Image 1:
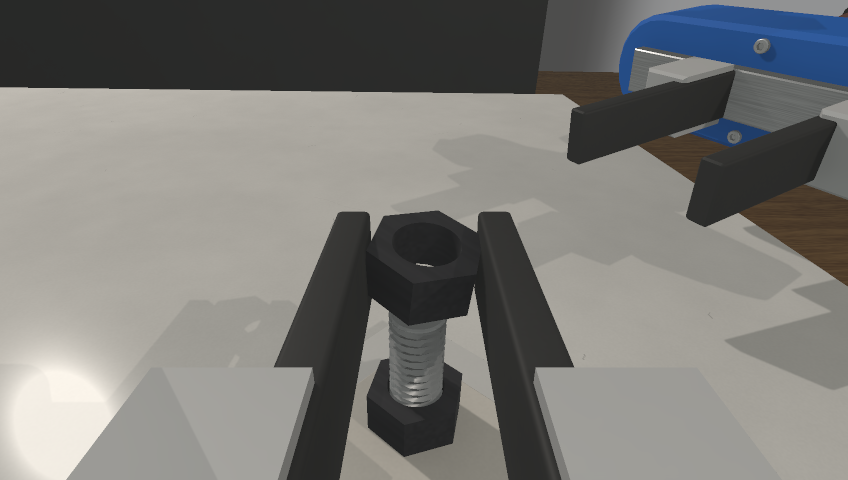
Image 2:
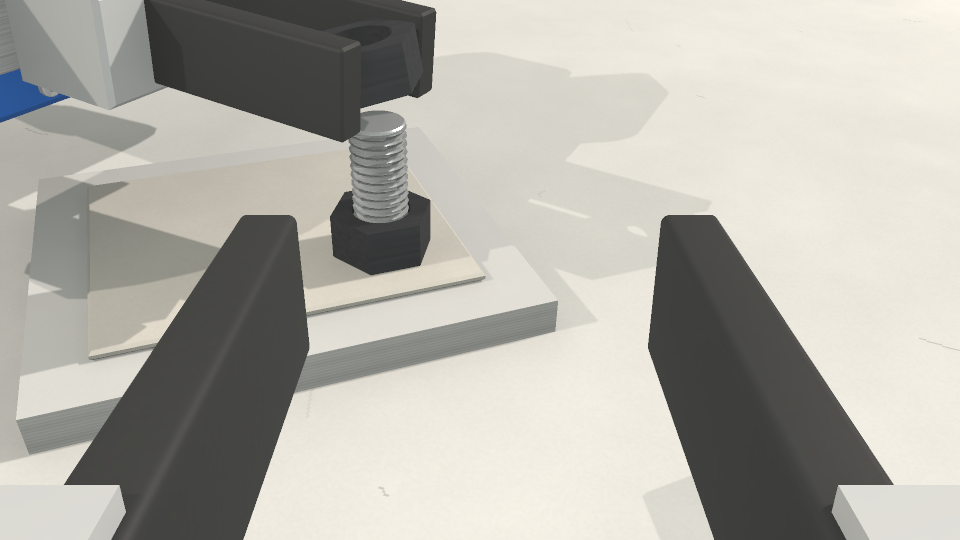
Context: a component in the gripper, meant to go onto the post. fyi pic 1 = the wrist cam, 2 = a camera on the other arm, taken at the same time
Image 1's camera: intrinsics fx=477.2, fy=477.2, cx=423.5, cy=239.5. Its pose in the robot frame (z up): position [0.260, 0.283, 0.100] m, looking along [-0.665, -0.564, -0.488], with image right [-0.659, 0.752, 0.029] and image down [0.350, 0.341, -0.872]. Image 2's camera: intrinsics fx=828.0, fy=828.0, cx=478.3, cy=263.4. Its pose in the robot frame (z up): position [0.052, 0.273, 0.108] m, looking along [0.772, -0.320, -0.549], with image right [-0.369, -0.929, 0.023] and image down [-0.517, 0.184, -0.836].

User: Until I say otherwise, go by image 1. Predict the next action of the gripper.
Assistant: Swing the component's back end 4 degrees to the left and 8 degrees away from the viewer, pivoting on its lower end. Shift the component 1 mm away from the viewer. Then guide it straight on.
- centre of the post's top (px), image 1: (418, 312)
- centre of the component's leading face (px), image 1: (421, 285)
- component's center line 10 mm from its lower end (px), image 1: (427, 244)
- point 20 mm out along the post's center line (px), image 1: (420, 223)
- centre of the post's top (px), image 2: (376, 121)
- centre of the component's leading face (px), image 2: (370, 87)
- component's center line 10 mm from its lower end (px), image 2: (359, 37)
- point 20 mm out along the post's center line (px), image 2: (372, 21)
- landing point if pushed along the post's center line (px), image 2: (372, 121)
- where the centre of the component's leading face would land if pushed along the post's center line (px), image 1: (420, 314)

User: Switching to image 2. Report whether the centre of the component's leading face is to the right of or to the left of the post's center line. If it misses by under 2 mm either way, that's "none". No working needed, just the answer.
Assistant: none

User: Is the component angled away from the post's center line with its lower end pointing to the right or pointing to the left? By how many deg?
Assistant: right, 9 degrees

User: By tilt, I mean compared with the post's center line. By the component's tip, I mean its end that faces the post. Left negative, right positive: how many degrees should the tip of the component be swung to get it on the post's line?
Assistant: -9°
